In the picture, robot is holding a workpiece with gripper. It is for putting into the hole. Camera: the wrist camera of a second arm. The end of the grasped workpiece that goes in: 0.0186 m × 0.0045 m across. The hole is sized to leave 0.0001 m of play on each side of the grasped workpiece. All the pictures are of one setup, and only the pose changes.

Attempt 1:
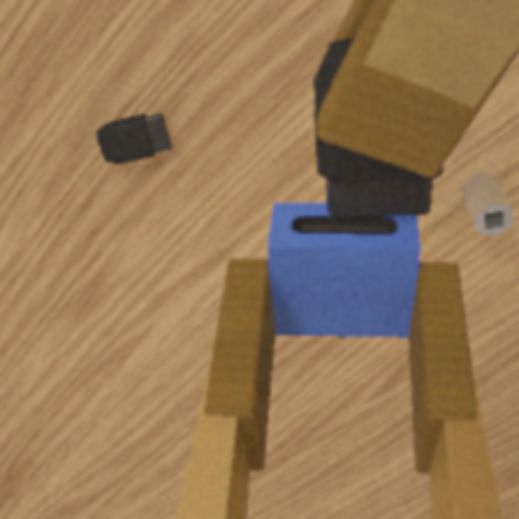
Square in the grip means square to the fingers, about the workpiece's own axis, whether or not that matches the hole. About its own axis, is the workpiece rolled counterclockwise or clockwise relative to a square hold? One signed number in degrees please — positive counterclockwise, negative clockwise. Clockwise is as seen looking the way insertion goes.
2
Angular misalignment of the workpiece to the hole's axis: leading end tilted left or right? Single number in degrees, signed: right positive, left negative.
2
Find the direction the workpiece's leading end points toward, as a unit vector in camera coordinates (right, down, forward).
[-0.01, 0.67, 0.74]
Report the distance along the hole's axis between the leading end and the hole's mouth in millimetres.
0.6 mm

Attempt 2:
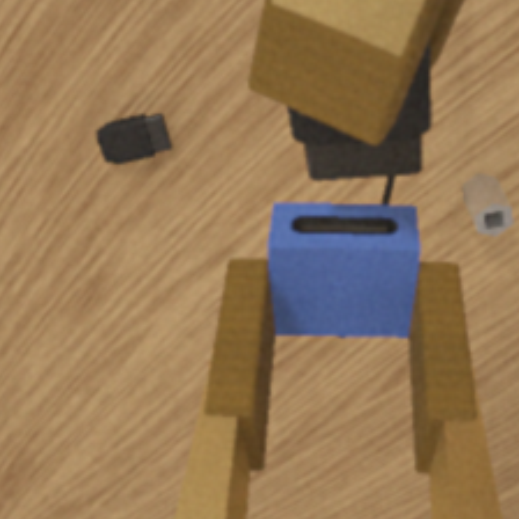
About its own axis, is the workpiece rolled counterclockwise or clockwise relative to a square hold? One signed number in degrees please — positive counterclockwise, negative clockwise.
22
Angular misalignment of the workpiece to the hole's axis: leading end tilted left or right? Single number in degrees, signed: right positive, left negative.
7
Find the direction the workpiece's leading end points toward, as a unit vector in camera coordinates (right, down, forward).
[0.08, 0.59, 0.80]
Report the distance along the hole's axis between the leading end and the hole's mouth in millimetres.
12.1 mm

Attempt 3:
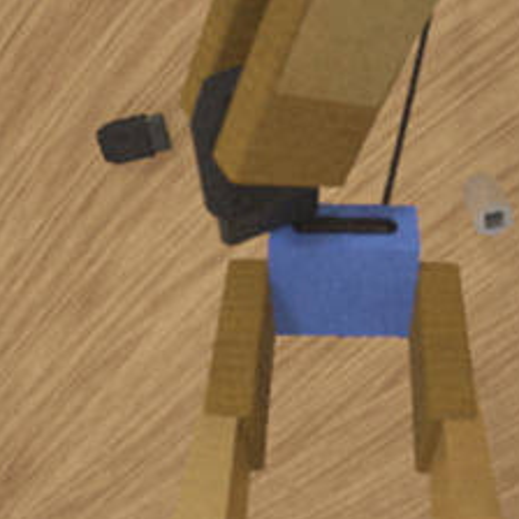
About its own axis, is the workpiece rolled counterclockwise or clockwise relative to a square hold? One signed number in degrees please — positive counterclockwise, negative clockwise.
0
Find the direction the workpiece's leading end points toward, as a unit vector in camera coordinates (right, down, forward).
[-0.04, 0.51, 0.86]
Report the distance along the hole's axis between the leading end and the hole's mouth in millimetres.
0.5 mm

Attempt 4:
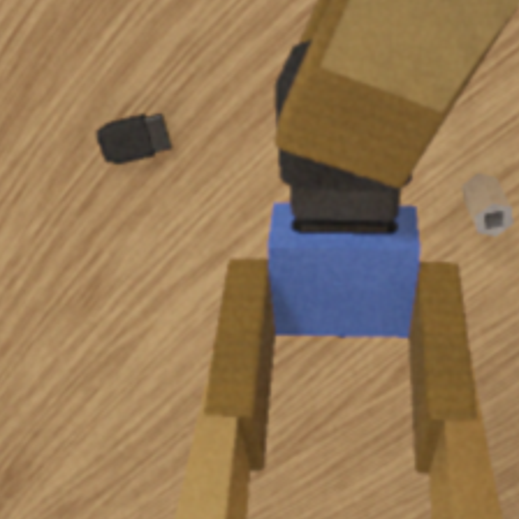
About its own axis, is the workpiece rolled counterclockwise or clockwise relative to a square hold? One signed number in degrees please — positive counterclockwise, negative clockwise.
0
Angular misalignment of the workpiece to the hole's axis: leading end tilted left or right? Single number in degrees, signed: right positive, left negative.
0
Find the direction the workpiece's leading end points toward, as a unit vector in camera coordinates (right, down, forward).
[-0.04, 0.56, 0.83]
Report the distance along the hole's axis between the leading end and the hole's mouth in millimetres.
3.0 mm

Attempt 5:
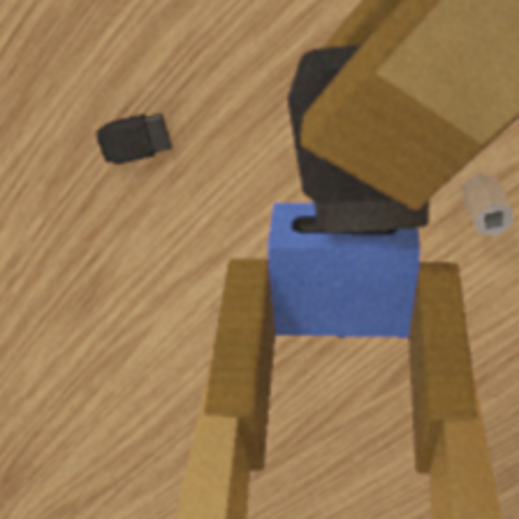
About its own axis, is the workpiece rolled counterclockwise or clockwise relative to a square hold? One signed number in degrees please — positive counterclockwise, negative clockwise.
0
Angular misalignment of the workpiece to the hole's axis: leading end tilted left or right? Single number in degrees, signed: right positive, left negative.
6
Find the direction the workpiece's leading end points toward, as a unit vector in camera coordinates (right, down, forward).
[0.06, 0.56, 0.83]
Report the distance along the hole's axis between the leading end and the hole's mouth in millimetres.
4.8 mm

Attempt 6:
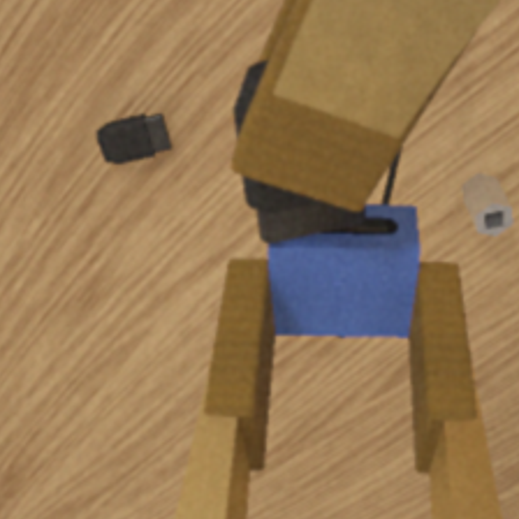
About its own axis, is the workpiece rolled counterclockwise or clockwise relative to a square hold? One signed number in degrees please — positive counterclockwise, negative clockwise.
18
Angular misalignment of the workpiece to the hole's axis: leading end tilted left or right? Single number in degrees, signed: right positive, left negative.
1
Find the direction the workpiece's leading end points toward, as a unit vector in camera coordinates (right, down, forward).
[-0.02, 0.58, 0.81]
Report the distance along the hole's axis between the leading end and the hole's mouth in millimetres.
1.5 mm

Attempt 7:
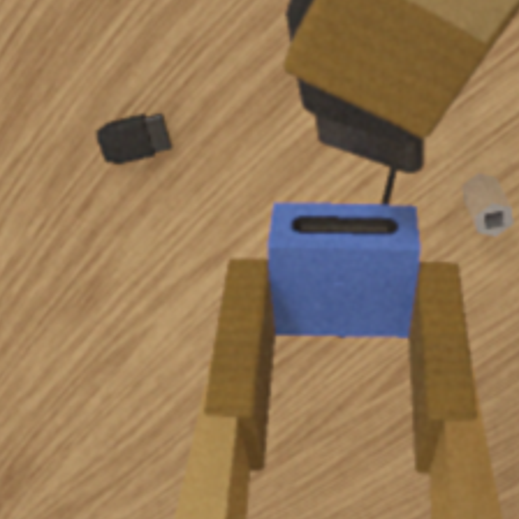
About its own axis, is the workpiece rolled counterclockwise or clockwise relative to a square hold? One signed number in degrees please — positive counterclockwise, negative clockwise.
-32
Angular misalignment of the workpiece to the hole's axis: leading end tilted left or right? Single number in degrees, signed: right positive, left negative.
6
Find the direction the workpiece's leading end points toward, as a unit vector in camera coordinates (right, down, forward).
[0.06, 0.43, 0.90]
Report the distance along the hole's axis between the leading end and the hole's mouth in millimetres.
16.0 mm

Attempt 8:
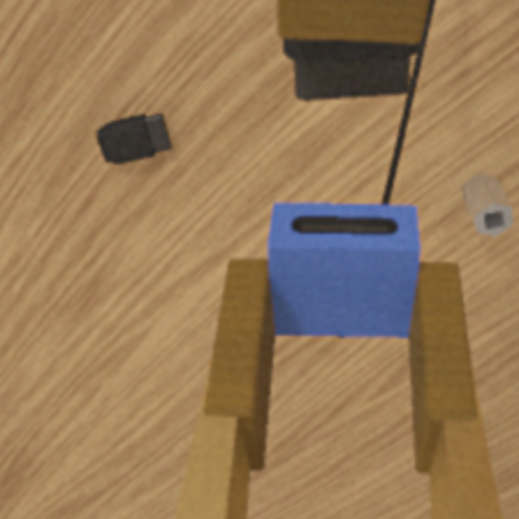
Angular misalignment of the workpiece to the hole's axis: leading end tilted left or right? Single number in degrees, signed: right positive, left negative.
1
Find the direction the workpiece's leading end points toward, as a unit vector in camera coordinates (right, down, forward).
[-0.03, 0.55, 0.83]
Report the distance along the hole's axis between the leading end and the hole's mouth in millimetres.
21.6 mm
